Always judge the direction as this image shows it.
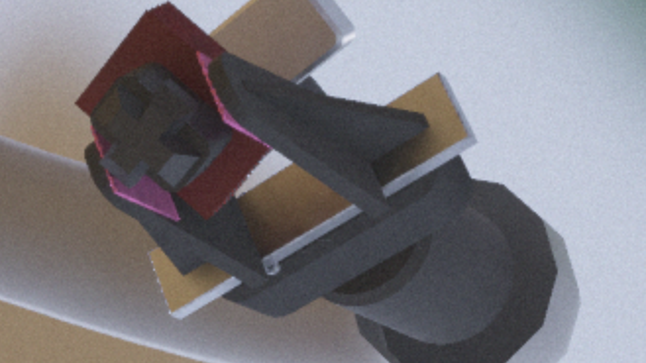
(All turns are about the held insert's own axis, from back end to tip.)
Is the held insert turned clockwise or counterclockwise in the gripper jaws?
counterclockwise
